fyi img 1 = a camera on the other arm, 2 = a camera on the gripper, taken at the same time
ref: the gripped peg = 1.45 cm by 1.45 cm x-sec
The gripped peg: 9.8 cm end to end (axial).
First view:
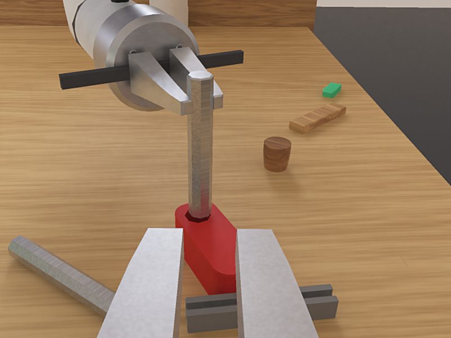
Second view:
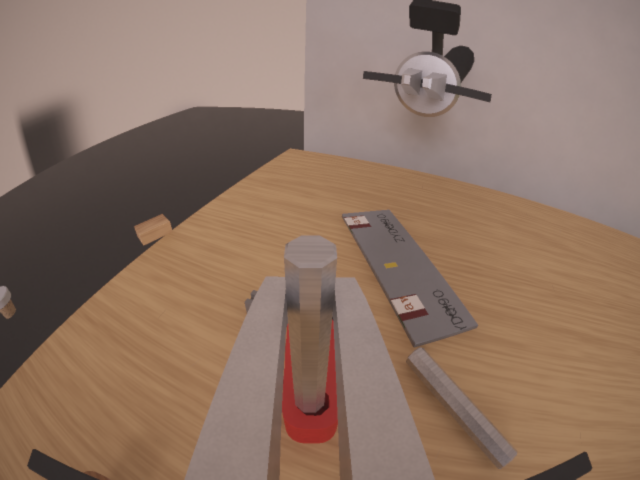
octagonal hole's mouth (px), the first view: (197, 215)
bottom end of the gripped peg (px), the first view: (200, 212)
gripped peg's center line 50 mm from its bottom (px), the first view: (200, 148)
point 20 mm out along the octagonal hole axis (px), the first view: (197, 190)
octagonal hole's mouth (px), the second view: (313, 401)
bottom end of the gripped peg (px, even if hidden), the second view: (309, 400)
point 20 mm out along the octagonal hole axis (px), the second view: (313, 384)
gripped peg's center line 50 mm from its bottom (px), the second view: (309, 348)
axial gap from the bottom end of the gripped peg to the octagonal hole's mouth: 1.4 mm
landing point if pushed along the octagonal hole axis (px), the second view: (309, 401)
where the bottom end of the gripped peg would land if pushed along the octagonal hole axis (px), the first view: (200, 214)
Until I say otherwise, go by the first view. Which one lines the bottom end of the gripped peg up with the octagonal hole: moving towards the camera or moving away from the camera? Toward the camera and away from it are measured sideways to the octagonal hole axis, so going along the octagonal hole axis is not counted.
towards
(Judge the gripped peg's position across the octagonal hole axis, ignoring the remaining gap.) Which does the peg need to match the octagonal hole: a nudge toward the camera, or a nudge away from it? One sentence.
It needs a nudge toward the camera.
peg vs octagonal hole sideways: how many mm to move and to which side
1.6 mm, left
